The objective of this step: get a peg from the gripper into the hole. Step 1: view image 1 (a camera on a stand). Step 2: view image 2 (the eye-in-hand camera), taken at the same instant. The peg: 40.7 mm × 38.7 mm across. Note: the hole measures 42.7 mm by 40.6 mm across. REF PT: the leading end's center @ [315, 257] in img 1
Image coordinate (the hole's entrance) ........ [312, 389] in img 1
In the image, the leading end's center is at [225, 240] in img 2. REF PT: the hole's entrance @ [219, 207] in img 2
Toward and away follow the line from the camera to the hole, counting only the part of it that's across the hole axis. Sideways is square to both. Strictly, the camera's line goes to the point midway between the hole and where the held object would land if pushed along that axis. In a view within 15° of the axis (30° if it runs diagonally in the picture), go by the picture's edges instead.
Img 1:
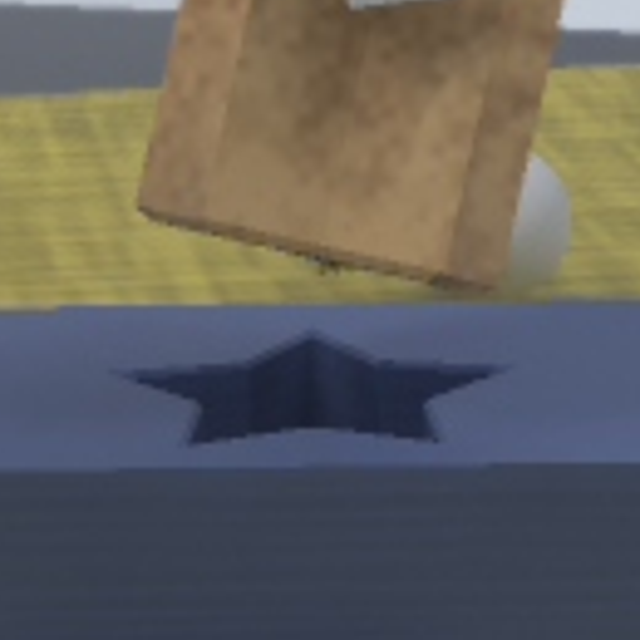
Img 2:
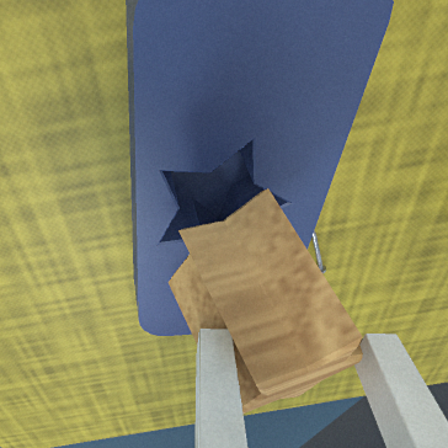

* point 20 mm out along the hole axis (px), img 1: [309, 210]
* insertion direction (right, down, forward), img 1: [0.02, 0.95, 0.30]
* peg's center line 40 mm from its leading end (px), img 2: [291, 360]
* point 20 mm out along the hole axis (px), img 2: [233, 249]
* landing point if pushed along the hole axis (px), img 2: [215, 209]
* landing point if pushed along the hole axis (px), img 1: [317, 392]
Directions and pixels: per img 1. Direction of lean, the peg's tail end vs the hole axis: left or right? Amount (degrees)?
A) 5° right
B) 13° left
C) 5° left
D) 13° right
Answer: D
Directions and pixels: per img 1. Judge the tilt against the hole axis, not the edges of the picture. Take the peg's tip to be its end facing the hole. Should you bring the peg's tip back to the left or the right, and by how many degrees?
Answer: The right, 13°
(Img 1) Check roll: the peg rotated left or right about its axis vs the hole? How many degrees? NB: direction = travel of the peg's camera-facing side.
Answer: 0°
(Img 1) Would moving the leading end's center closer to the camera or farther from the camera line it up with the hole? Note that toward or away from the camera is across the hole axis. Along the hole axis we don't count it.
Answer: farther
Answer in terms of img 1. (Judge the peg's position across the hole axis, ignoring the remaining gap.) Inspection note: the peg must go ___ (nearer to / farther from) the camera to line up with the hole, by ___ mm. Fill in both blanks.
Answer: Farther from, 1.0 mm
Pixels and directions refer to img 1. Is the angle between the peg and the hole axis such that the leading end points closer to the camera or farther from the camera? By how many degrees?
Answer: closer, 16°
